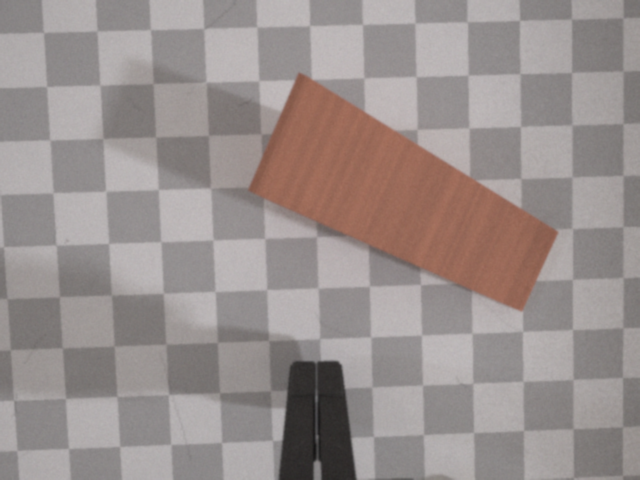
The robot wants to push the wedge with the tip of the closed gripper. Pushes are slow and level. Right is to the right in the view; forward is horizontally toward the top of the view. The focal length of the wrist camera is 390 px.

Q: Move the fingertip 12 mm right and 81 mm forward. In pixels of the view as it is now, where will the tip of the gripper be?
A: (350, 155)

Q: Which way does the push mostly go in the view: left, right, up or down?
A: up

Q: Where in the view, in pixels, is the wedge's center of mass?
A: (382, 197)

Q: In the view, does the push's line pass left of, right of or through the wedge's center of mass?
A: Left of it

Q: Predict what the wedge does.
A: It slides, and turns clockwise by about 35° (seen from above).

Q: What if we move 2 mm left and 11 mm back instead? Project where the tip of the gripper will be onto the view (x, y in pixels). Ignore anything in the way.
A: (310, 423)

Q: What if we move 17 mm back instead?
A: (316, 441)
